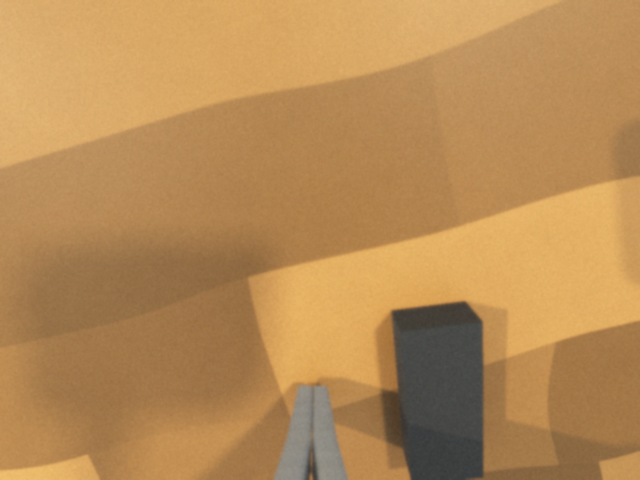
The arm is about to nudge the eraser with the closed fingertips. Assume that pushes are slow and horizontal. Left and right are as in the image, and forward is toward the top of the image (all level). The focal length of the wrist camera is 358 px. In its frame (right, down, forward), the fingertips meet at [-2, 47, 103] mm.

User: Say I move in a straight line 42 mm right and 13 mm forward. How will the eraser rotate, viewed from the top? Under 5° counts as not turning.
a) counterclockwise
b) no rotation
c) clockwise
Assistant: c

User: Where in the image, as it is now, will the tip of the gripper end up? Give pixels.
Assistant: [462, 364]

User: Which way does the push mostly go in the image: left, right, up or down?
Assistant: right
